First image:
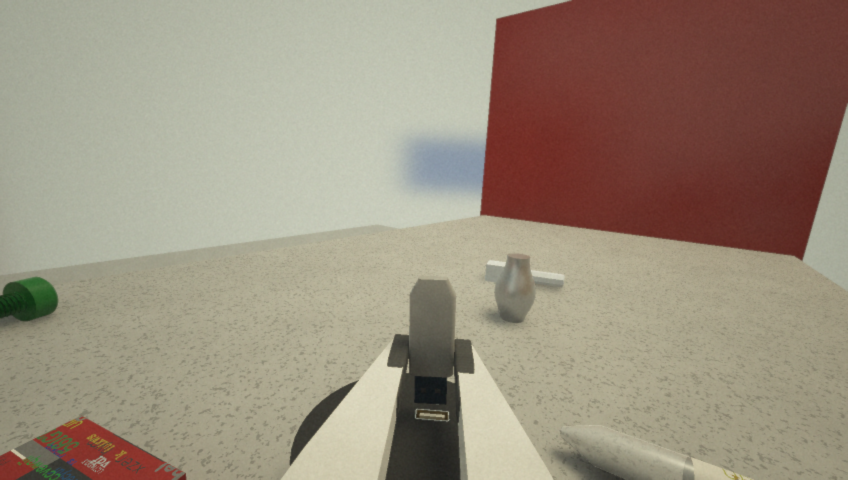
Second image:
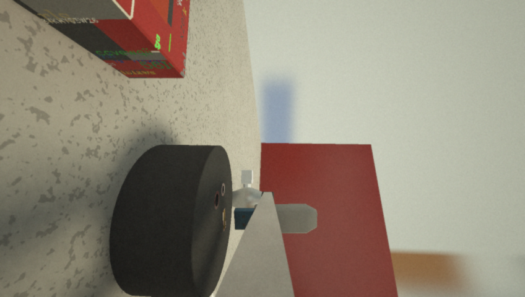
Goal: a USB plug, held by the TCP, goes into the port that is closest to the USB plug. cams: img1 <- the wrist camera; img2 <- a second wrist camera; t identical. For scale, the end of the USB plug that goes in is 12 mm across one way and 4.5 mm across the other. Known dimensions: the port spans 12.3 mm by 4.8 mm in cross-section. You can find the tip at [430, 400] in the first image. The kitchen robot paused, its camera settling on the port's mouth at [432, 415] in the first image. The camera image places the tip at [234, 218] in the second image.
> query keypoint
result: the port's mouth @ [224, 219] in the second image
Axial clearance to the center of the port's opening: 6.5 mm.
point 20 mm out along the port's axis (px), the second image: [257, 220]
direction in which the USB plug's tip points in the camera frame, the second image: [-1.00, 0.02, 0.04]
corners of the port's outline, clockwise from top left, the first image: [416, 409], [448, 411], [448, 420], [415, 418]
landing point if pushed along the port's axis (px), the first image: [429, 415]

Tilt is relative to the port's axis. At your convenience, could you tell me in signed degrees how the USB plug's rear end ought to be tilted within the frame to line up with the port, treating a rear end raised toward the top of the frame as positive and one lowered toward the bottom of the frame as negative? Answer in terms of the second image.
-2.1°

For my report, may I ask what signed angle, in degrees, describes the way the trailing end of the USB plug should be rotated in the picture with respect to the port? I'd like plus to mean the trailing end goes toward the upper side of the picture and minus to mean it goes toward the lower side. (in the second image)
-2.1°
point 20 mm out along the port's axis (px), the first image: [435, 367]
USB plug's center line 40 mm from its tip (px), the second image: [302, 218]

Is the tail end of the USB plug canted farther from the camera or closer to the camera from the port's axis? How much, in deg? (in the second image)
0.0°
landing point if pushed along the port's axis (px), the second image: [224, 218]

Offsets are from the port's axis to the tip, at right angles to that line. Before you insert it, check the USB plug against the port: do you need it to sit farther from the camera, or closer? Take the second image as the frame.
Farther

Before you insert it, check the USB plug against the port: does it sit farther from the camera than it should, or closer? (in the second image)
Closer
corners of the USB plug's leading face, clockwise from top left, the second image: [234, 207], [235, 225], [234, 230], [233, 211]

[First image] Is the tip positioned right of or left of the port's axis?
left
